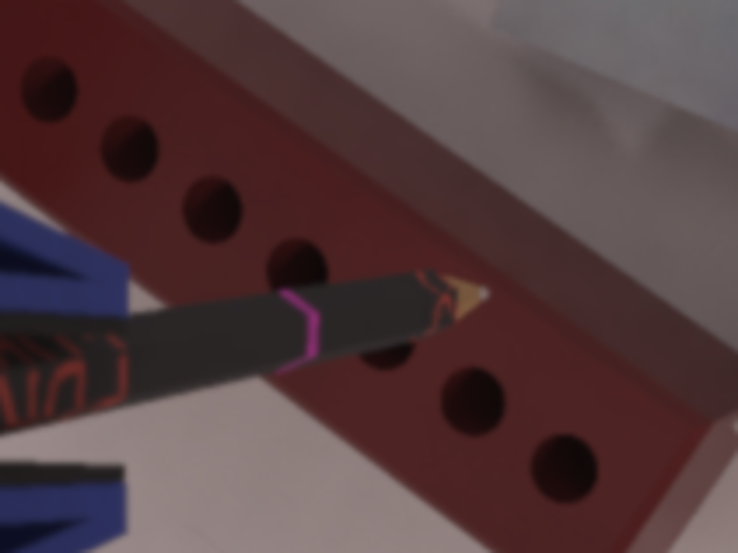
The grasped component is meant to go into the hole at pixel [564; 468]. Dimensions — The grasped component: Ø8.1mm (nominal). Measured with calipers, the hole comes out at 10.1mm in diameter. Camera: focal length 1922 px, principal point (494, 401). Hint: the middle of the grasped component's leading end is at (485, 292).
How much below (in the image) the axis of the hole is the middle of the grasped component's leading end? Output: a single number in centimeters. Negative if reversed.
-2.6

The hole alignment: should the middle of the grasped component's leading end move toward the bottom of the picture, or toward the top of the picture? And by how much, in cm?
down, 2.6 cm

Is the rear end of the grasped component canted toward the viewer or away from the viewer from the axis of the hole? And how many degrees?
0.0°

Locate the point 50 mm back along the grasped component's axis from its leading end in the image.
(319, 324)

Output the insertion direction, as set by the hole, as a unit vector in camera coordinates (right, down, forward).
[0.34, -0.12, 0.93]

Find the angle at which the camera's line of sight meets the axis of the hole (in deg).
19.9°

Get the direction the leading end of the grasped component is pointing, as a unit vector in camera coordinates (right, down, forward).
[0.34, -0.12, 0.93]

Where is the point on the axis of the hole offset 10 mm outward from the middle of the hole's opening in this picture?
(541, 480)

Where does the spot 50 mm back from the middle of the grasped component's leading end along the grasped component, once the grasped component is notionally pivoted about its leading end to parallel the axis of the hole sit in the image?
(319, 324)

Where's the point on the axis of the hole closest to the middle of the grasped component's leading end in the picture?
(505, 497)

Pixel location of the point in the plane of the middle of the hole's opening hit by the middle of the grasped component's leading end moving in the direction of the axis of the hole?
(546, 281)
